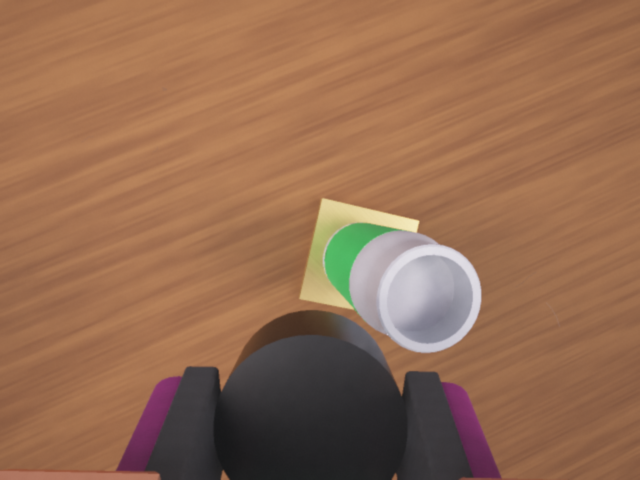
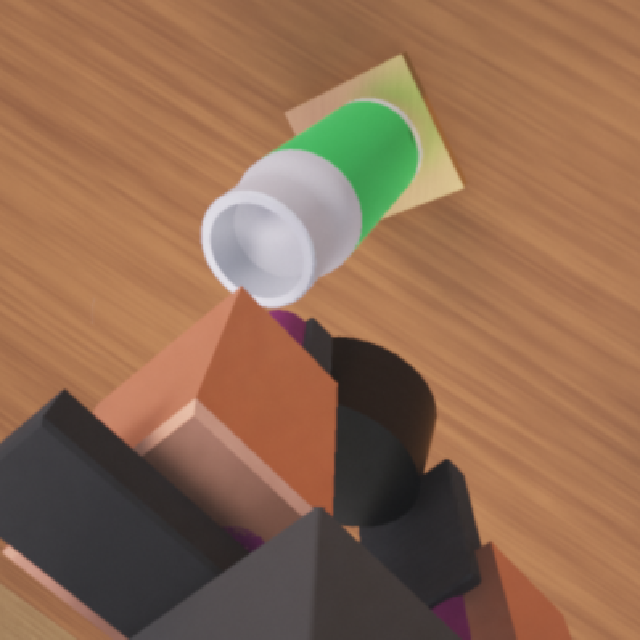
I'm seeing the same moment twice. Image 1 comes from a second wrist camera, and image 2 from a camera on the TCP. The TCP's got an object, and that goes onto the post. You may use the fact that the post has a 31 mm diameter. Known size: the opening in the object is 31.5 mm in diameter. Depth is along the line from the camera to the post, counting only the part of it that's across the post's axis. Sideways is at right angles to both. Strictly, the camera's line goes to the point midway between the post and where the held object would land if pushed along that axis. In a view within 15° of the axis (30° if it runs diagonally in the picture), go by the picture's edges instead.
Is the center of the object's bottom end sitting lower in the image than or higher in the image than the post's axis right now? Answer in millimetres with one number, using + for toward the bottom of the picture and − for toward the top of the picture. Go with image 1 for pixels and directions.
13

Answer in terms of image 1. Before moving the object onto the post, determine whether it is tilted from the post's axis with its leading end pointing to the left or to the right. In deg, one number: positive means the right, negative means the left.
8

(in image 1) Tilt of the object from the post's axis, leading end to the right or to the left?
right
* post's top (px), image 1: [430, 299]
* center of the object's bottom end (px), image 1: [311, 386]
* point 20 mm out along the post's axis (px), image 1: [465, 319]
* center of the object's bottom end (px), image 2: [355, 400]
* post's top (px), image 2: [255, 252]
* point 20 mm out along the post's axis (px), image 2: [211, 290]
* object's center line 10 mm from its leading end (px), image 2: [342, 435]
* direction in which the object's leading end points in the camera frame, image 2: [0.28, -0.53, 0.80]
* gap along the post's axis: 22 mm
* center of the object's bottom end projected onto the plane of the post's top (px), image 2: [388, 344]
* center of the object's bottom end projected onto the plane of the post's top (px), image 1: [301, 351]
